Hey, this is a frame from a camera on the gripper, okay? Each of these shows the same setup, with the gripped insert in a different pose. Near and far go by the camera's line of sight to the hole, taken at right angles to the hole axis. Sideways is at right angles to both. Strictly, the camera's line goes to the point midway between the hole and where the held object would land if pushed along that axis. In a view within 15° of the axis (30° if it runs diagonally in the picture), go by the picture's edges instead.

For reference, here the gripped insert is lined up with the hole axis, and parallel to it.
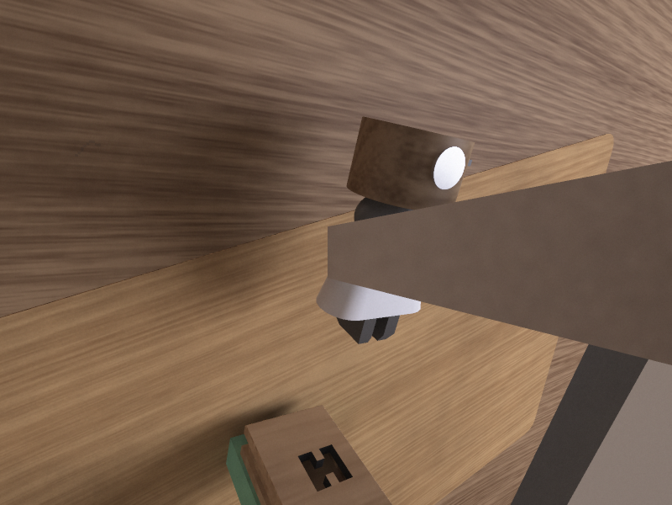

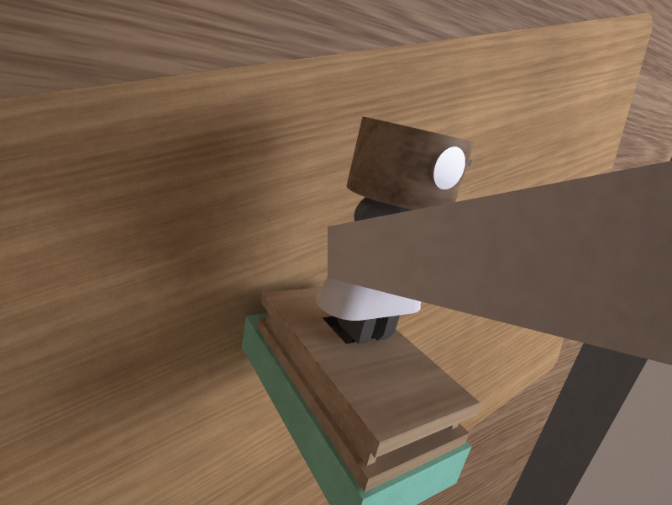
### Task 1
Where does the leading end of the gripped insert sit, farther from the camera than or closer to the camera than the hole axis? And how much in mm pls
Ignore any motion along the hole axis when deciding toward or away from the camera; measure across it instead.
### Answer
5 mm closer
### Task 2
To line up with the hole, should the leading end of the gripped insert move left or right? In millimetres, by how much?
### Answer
4 mm left
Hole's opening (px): [352, 326]
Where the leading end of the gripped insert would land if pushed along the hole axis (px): [361, 335]
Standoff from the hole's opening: 2 mm

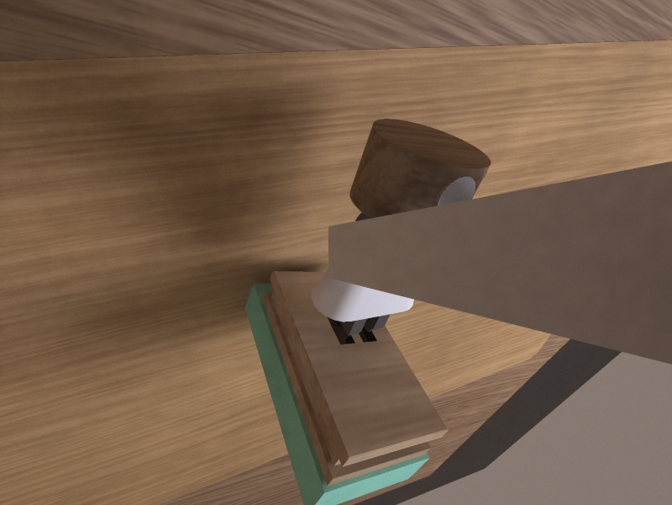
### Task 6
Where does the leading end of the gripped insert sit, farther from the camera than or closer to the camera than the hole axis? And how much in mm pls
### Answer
4 mm closer
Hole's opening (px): [350, 325]
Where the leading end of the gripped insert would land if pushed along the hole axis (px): [348, 331]
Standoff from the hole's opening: 7 mm

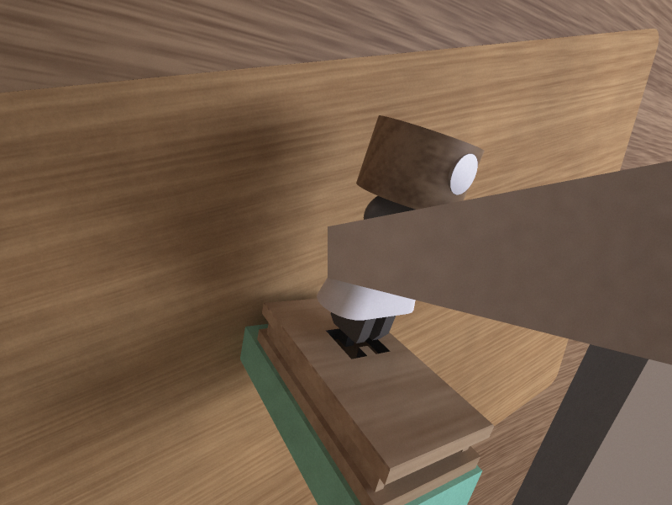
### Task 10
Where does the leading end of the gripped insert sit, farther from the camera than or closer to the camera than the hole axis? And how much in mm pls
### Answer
1 mm farther
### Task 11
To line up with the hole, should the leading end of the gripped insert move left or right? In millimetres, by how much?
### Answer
1 mm right
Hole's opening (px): [357, 340]
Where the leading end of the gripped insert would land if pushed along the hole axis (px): [354, 337]
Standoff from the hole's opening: 3 mm

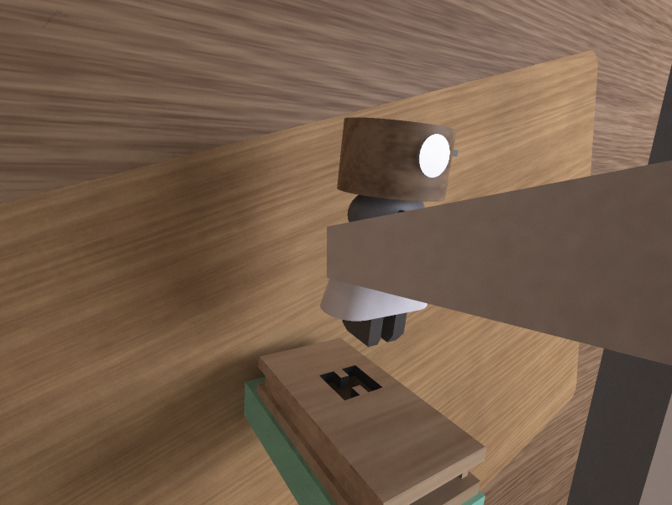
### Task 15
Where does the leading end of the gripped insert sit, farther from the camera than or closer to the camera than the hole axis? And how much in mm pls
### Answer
2 mm closer
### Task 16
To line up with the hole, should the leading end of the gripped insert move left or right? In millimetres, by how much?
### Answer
6 mm left
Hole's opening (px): [350, 381]
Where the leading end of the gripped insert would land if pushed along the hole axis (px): [365, 386]
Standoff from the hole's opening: 21 mm

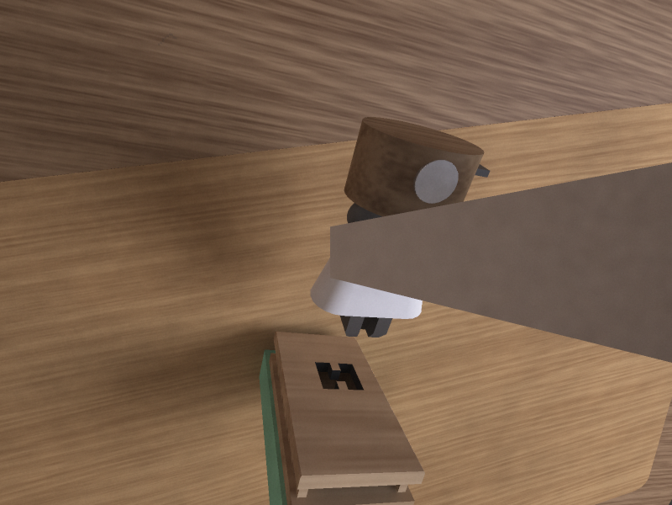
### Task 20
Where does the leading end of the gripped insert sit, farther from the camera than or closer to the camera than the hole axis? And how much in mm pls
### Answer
9 mm closer
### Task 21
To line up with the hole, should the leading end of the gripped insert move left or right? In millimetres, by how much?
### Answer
2 mm left
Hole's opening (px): [338, 375]
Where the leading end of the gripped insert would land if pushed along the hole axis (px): [340, 389]
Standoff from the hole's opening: 30 mm

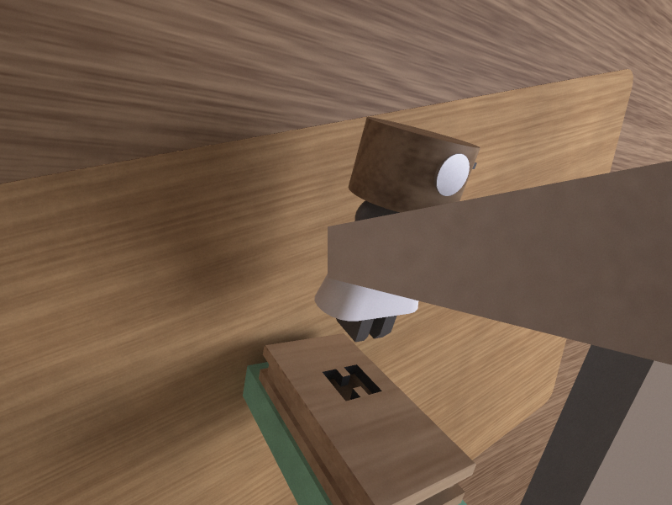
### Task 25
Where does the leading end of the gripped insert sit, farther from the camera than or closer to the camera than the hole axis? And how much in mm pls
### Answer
2 mm closer
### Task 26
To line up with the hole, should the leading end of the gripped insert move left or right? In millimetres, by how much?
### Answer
2 mm right
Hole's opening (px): [351, 381]
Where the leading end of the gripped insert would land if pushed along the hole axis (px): [346, 382]
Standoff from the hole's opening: 25 mm

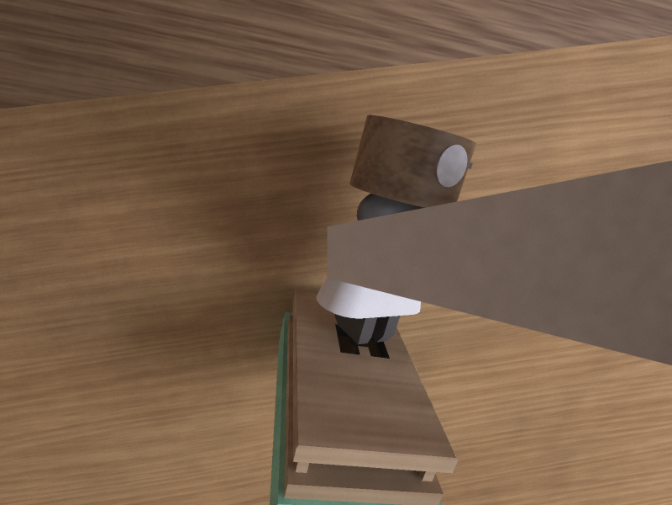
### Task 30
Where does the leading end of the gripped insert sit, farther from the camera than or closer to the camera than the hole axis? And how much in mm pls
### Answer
2 mm farther
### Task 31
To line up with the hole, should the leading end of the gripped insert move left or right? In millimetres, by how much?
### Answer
1 mm right
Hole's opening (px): [361, 340]
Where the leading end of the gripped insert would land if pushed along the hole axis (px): [360, 337]
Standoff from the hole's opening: 2 mm
